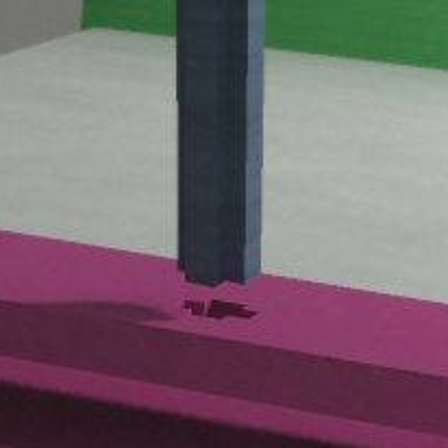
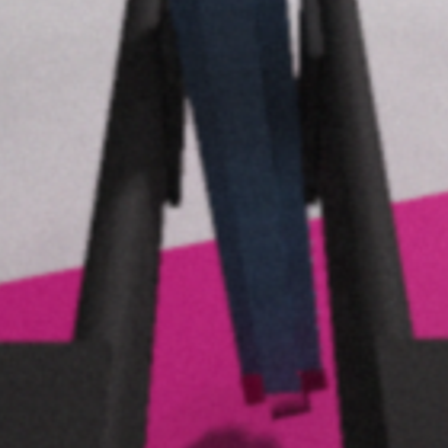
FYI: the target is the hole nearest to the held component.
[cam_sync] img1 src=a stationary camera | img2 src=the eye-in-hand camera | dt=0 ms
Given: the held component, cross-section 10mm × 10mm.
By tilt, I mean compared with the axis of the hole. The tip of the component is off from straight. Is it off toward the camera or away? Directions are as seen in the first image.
away

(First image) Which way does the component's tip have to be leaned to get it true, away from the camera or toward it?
Toward

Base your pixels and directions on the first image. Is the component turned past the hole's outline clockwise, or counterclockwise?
clockwise

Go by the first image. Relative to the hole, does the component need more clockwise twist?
No.

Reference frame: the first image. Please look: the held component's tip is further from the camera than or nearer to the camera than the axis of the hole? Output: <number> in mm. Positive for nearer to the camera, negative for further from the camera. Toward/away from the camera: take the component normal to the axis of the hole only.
+0.3

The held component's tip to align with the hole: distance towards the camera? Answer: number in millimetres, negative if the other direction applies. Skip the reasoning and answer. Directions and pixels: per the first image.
-0.3

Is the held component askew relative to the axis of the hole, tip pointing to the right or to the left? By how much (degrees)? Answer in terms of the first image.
Right, 5 deg

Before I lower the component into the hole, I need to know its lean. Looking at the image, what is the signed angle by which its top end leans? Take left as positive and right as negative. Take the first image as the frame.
5°
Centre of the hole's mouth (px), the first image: (215, 309)
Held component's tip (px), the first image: (219, 272)
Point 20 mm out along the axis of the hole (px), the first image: (231, 158)
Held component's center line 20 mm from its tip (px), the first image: (220, 125)
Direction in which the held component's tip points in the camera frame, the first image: [-0.06, 0.93, 0.36]
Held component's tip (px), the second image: (280, 356)
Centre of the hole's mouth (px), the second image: (284, 382)
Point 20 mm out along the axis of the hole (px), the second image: (268, 264)
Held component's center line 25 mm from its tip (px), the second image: (264, 237)
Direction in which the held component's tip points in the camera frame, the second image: [0.09, 0.72, 0.69]
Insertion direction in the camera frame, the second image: [0.10, 0.85, 0.52]
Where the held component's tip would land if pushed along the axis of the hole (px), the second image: (284, 383)
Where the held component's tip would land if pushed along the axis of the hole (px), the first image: (215, 309)
